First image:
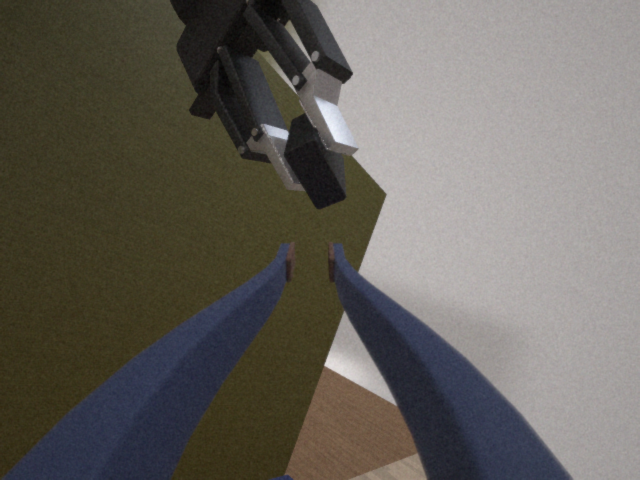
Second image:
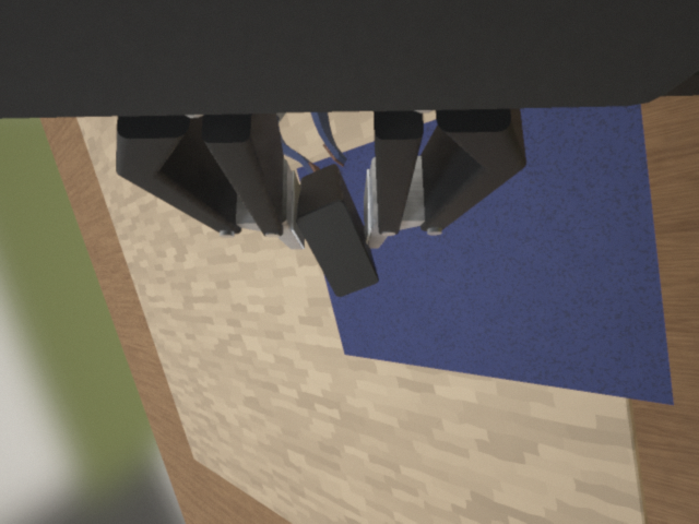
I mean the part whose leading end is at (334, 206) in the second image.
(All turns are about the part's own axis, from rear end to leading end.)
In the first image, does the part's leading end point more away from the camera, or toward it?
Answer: toward
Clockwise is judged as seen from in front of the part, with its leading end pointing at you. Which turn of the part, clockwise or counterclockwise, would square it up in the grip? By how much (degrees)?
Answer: counterclockwise, 22°
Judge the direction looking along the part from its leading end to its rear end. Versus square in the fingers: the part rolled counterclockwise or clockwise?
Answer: clockwise
